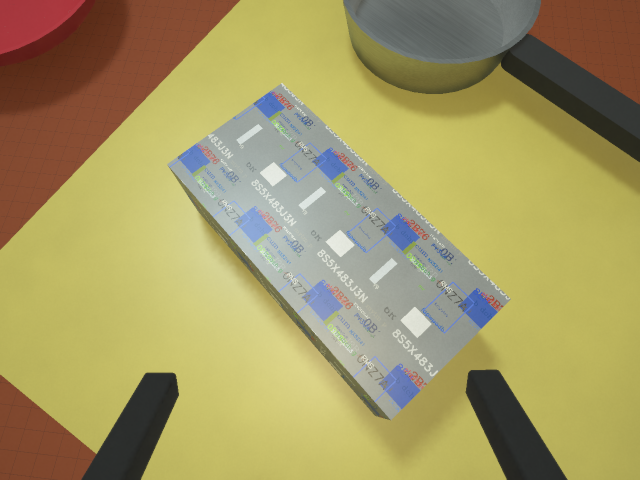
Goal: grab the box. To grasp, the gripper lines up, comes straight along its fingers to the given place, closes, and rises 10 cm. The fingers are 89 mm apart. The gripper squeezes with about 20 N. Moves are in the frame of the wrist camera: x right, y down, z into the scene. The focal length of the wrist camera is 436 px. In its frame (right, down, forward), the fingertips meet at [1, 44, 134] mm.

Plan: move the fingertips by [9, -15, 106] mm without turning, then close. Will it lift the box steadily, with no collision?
No

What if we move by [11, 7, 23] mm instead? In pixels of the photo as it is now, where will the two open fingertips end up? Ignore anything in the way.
[229, 383] and [476, 381]

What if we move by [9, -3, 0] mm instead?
[205, 374] and [494, 372]

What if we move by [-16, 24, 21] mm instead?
[153, 432] and [402, 430]

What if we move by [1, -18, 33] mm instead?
[209, 308] and [440, 306]
